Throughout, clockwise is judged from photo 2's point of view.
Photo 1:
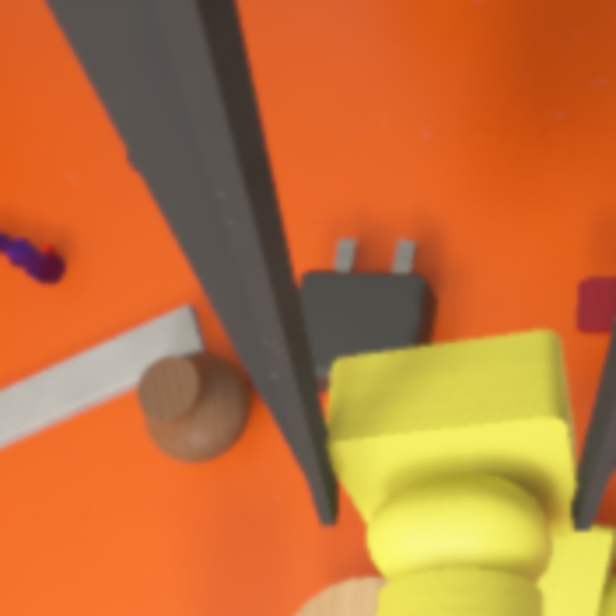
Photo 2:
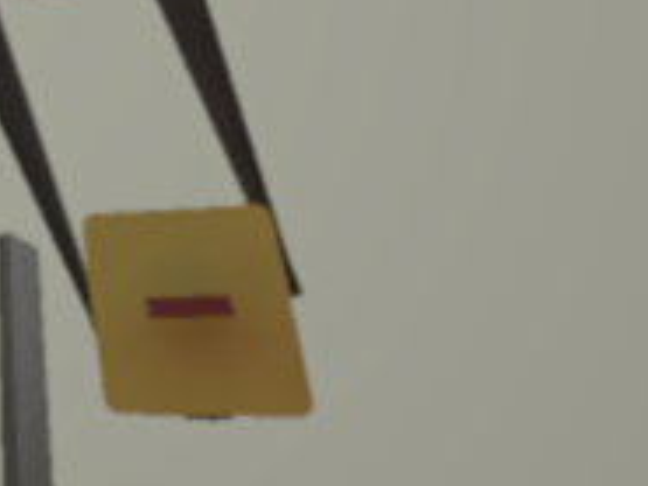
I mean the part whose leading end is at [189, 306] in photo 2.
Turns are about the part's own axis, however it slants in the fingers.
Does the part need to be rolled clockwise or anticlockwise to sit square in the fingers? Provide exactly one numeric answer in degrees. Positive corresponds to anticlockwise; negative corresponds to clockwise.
+12

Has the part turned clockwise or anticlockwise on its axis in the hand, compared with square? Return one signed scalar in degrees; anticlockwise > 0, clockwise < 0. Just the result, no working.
-12

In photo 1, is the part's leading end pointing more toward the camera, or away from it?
Away
